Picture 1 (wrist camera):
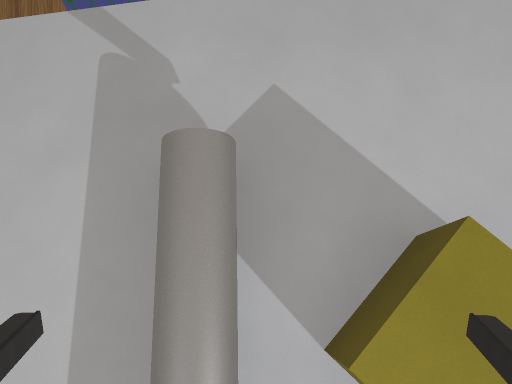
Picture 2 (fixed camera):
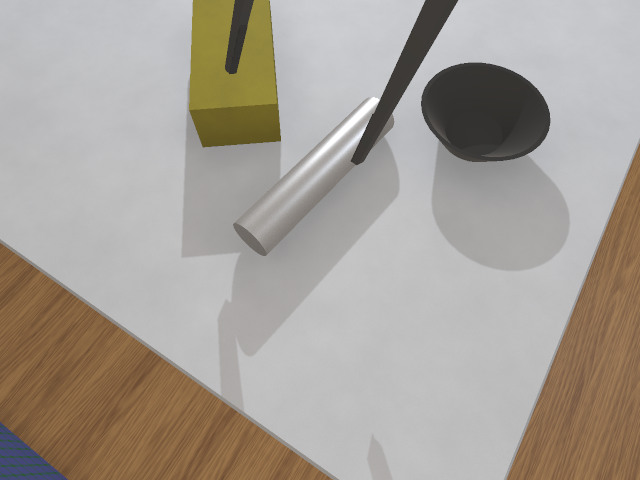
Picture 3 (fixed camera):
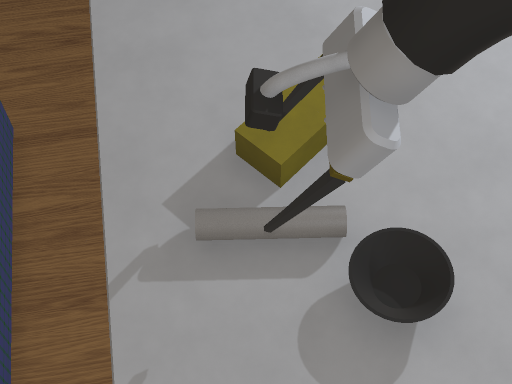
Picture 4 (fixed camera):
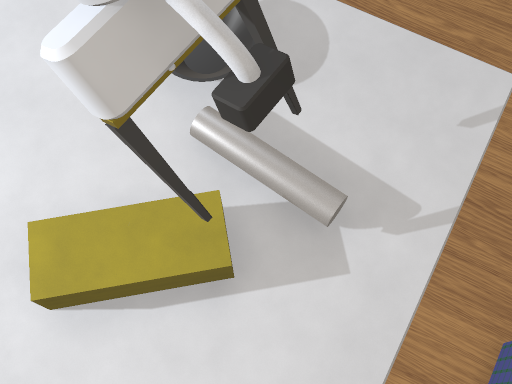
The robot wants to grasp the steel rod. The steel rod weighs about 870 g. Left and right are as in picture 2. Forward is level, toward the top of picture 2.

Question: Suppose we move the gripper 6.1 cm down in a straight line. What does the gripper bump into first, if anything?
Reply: The block
